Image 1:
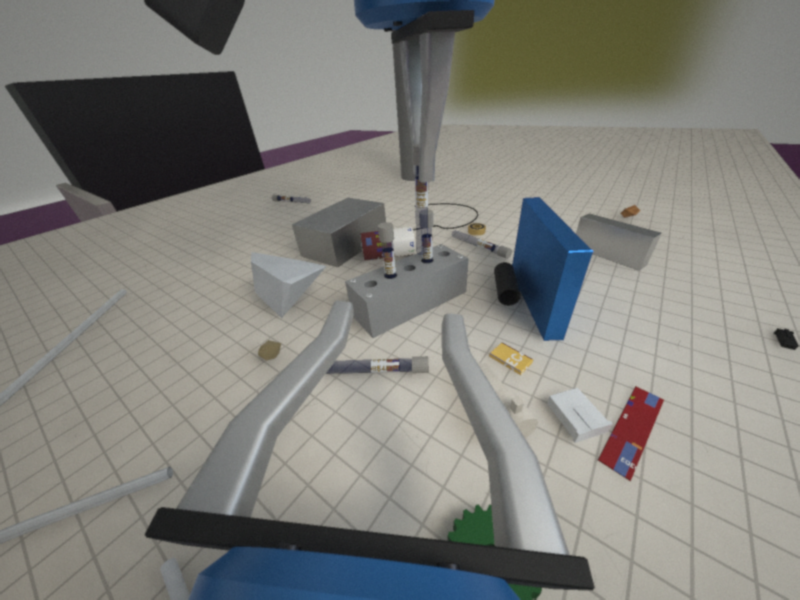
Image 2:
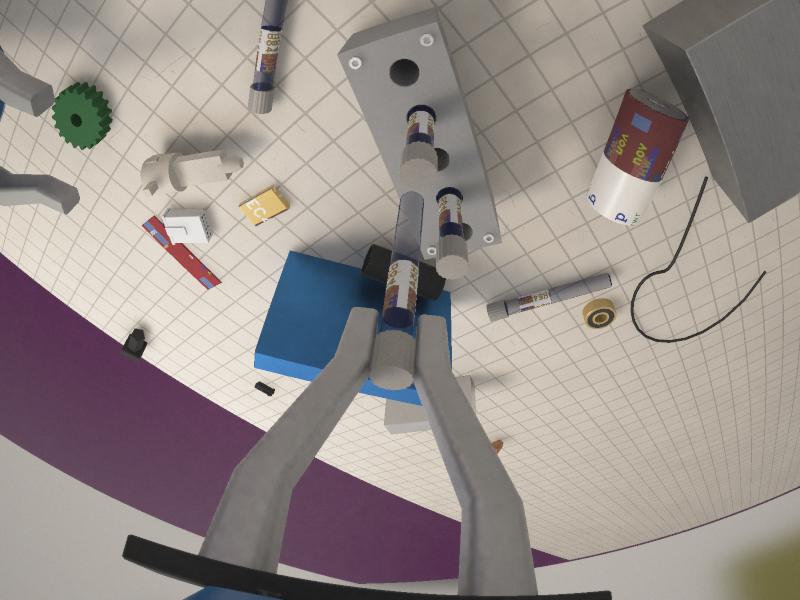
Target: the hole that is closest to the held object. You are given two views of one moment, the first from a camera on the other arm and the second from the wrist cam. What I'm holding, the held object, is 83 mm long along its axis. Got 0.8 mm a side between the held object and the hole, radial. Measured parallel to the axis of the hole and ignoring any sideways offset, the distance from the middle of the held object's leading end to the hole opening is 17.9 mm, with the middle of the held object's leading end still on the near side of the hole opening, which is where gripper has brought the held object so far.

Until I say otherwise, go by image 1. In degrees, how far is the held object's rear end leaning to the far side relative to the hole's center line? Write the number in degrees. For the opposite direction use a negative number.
-1

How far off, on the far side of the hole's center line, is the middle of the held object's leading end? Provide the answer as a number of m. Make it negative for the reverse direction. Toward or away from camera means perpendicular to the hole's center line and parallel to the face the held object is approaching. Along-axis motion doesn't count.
-0.0065

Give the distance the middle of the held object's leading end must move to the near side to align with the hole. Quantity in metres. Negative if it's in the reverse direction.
-0.0065

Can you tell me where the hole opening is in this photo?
(409, 267)

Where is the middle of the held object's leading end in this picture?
(421, 252)

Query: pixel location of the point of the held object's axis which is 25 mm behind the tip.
(421, 224)

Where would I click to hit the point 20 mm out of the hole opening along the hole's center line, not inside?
(408, 247)

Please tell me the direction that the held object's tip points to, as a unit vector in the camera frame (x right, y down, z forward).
[0.05, 0.79, 0.61]

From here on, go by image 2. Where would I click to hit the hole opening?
(436, 160)

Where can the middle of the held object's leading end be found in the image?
(412, 200)

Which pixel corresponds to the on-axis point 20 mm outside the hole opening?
(436, 184)

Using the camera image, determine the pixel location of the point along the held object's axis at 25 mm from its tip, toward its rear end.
(407, 239)

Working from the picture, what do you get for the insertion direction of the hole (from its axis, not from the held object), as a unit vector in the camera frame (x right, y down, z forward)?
[0.06, -0.72, 0.69]

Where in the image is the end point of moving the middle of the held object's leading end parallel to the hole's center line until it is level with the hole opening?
(413, 177)

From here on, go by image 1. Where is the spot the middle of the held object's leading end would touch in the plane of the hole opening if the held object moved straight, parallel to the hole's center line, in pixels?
(422, 270)

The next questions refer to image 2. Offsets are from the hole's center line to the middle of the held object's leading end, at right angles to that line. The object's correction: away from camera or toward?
Toward the camera.

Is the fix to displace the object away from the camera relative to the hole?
No
